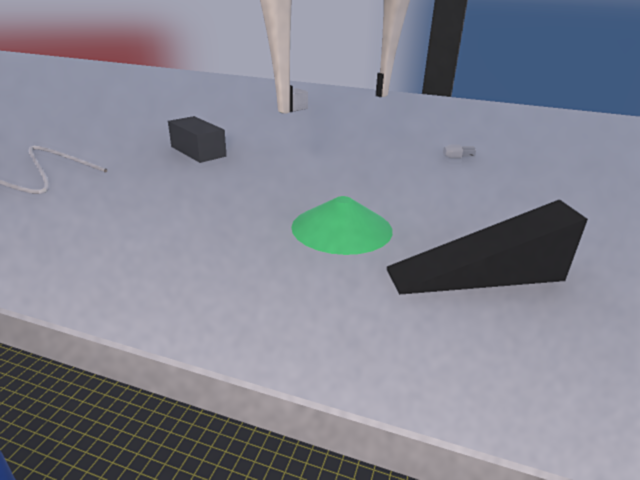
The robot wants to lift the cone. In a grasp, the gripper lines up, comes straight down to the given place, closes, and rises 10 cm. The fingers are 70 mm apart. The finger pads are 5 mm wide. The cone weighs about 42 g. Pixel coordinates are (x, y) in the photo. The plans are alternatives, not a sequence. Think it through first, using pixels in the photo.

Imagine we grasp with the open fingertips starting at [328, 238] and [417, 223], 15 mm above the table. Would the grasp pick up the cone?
Way in: clear.
Between the pads: nothing. They close 10 mm short of it.
Answer: No.

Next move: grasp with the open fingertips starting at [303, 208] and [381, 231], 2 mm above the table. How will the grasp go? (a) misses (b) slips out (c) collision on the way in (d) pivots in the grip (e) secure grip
Way in: a finger hits the cone at [381, 229].
Answer: c
